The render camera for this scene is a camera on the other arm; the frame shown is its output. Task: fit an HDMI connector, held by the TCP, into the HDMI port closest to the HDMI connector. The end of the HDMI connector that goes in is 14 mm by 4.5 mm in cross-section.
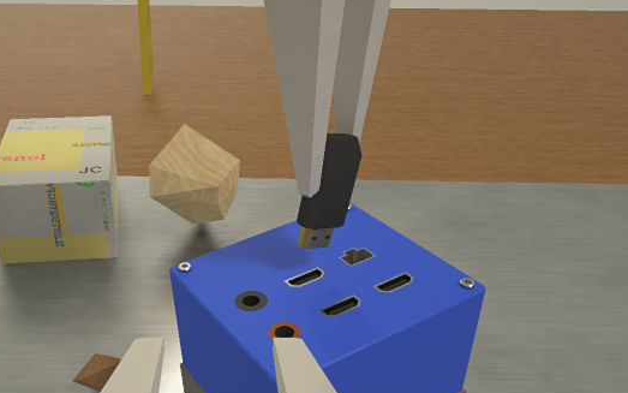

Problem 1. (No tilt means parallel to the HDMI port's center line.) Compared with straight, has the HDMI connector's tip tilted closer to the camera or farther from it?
Closer to the camera.
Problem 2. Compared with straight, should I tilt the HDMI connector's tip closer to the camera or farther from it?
Farther from the camera.
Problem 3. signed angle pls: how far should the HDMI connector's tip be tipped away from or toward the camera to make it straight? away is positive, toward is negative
+10°
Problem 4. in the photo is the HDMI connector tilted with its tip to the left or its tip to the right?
left
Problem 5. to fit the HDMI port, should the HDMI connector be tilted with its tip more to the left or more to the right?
right
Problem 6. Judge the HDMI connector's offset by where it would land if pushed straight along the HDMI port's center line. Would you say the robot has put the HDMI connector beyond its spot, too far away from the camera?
Yes
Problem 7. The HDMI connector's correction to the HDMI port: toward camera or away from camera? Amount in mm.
Toward camera, 3.9 mm.
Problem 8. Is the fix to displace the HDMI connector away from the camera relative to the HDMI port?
No
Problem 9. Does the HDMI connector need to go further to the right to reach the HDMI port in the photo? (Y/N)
N
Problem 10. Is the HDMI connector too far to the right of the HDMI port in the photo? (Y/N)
Y
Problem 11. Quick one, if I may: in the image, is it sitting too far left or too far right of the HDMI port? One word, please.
right
